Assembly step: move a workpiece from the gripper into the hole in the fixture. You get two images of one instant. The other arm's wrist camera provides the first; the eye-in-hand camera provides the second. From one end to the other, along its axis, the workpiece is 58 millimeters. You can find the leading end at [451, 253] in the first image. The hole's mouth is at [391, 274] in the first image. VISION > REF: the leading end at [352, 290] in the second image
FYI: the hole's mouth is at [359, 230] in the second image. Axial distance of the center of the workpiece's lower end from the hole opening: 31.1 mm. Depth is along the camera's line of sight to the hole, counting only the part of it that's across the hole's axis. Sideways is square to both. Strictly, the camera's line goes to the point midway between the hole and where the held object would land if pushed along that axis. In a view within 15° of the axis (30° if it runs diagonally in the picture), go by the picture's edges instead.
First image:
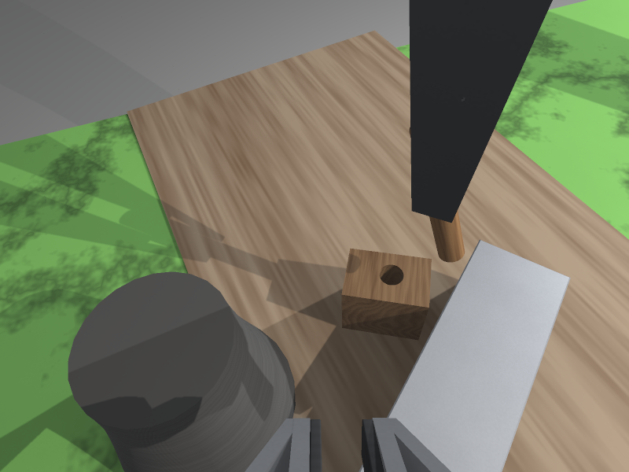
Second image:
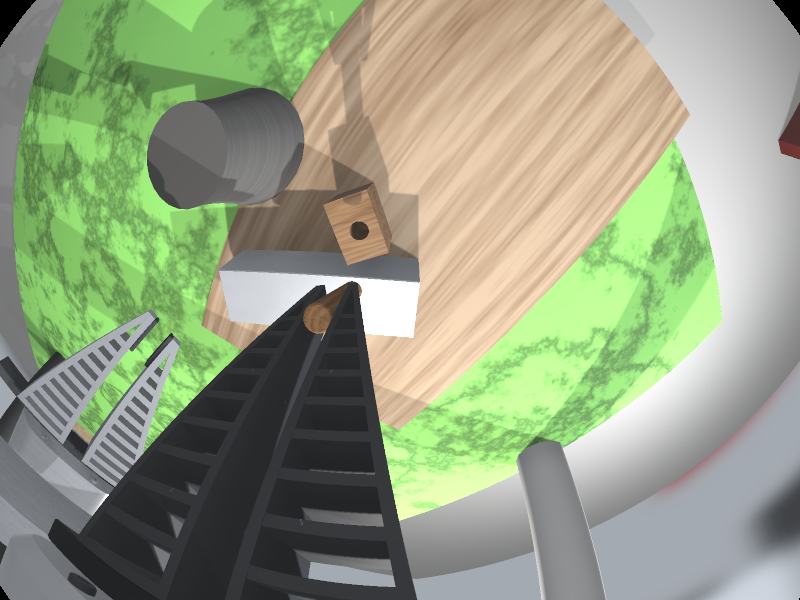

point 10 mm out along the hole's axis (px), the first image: [393, 262]
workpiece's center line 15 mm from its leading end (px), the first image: [446, 226]
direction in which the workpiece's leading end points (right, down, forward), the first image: [0.34, 0.68, 0.65]
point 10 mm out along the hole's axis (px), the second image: [356, 236]
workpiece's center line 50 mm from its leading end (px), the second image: [324, 313]
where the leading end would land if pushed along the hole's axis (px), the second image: [361, 266]
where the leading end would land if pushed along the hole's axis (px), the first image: [437, 293]

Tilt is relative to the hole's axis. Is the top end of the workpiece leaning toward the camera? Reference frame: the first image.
No

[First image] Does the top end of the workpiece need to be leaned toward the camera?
Yes

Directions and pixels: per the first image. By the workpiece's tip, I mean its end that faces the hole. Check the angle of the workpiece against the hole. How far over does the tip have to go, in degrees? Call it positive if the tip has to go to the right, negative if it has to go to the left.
-19°

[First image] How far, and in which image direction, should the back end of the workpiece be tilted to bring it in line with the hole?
19° to the right

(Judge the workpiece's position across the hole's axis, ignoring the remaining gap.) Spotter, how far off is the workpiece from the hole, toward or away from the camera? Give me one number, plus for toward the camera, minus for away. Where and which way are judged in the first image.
+3.3 mm

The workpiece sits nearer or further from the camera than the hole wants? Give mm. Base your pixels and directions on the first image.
Nearer, 3.3 mm.

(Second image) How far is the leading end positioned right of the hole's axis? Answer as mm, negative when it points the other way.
+9.7

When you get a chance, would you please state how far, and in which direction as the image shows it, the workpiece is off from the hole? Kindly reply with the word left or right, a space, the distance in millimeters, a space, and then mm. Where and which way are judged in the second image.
right 9.7 mm
